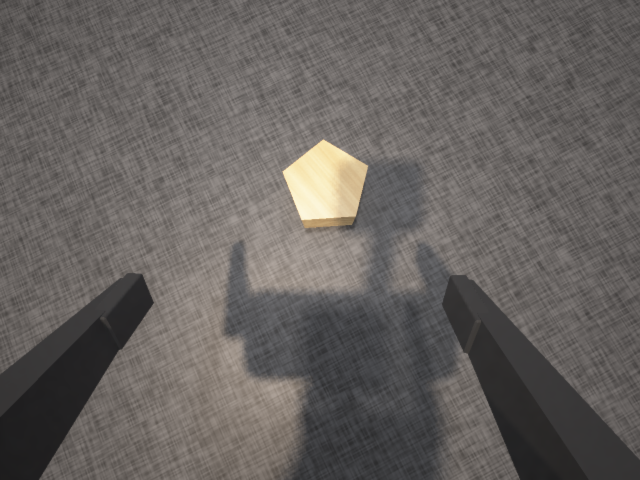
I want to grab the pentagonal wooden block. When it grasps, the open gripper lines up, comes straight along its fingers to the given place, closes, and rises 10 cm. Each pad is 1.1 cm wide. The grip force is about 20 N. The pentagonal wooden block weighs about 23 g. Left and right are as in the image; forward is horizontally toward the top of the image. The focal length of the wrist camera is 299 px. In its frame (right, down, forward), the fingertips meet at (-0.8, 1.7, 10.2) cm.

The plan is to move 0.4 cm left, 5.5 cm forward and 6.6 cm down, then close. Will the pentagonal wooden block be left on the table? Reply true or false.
false
